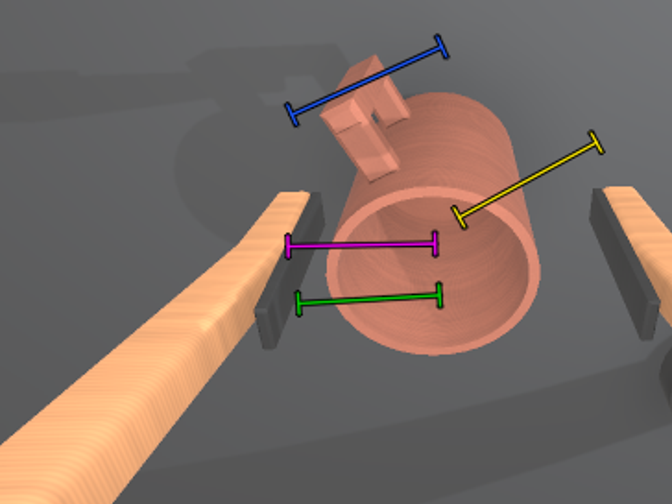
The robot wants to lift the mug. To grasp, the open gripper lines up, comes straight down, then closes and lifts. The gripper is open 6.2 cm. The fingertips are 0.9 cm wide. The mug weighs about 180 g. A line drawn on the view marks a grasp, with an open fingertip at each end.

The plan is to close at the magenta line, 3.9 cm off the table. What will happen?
It's held firmly, and lifts cleanly.
